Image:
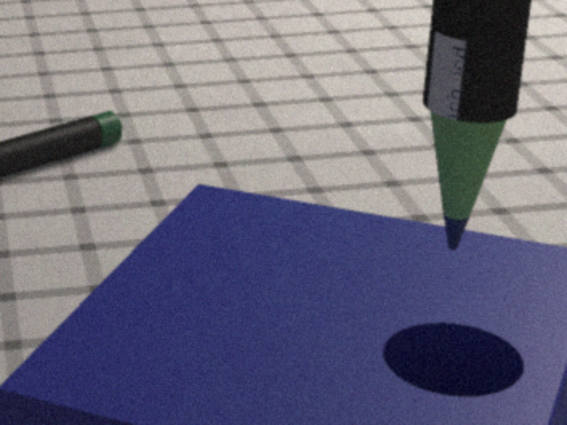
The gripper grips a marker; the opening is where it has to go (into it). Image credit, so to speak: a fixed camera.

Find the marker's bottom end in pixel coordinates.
(452, 248)

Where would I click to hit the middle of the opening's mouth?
(452, 358)

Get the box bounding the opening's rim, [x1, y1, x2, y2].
[383, 322, 524, 396]

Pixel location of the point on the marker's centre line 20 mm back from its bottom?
(467, 121)

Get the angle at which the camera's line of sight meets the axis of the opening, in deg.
58.6 degrees

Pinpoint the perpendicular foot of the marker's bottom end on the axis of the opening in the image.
(459, 249)

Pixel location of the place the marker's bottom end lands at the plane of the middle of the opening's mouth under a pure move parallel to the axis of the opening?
(445, 356)

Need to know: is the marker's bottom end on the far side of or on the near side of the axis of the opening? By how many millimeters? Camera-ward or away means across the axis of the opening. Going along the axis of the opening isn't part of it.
0 mm

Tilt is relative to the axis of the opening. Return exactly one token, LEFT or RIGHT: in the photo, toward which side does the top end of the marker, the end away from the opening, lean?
RIGHT

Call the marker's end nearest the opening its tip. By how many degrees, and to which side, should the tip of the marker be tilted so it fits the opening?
2.7° to the right
